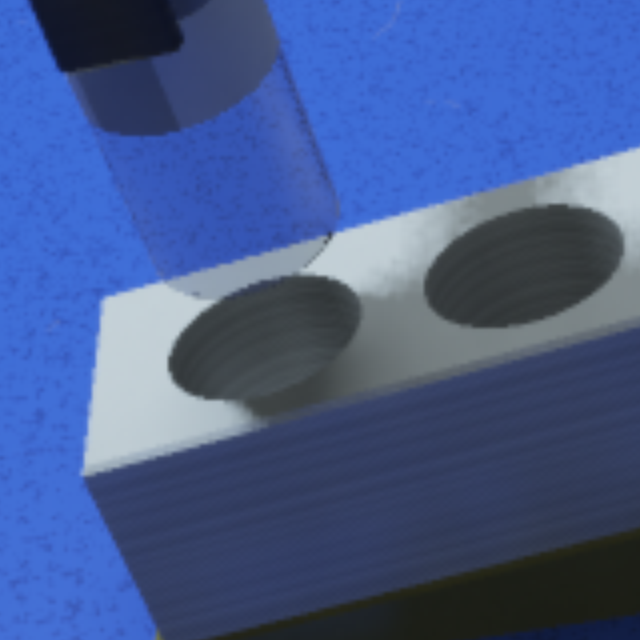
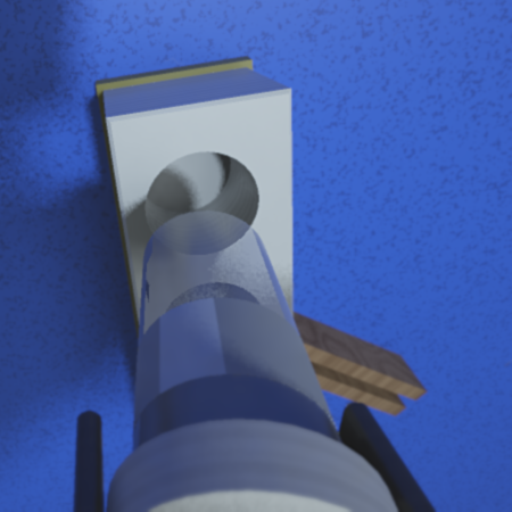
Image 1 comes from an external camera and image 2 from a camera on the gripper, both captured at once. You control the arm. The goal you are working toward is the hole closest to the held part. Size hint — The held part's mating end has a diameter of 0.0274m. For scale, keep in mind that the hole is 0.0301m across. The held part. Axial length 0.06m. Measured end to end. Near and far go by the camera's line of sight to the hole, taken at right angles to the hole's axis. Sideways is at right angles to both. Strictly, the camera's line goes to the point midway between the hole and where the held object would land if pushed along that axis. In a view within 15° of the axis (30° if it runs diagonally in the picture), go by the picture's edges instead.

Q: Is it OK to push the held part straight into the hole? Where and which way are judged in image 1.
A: No. Swing the held part's tail end 8 degrees away from the camera, pivoting on its tip. Shift the held part 3.2 mm left and 5.1 mm away from the camera. Then slide it straight in.
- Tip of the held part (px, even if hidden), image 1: (248, 235)
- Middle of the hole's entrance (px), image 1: (264, 335)
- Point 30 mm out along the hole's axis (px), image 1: (195, 166)
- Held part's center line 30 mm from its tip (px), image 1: (177, 66)
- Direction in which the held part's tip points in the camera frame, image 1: [0.26, 0.70, 0.67]
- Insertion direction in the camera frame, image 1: [0.28, 0.78, 0.56]
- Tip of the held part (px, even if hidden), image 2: (203, 262)
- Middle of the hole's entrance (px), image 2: (202, 205)
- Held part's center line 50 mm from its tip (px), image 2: (239, 491)
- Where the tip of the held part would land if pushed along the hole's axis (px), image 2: (187, 222)
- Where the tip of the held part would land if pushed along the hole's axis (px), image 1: (291, 344)
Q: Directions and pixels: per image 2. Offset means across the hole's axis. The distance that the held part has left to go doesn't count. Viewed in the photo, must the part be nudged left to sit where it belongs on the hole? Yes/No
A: No
